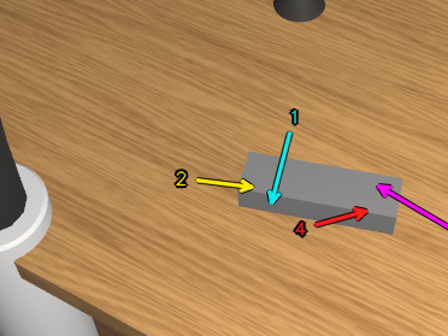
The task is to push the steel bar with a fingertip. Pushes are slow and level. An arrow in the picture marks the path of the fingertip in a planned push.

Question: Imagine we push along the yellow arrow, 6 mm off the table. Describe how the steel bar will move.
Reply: It slides along with almost no turn.
